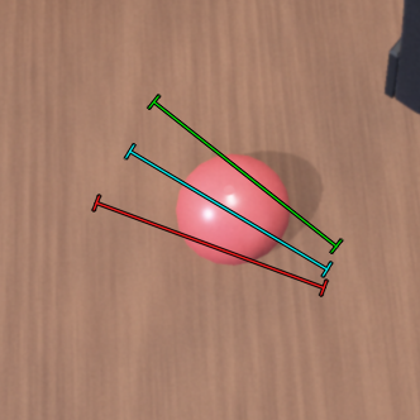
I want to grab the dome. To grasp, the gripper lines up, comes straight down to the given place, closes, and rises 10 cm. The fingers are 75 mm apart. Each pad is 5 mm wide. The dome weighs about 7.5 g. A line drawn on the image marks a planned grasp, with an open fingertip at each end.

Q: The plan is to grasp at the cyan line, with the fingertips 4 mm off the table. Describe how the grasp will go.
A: It's held firmly, and lifts cleanly.
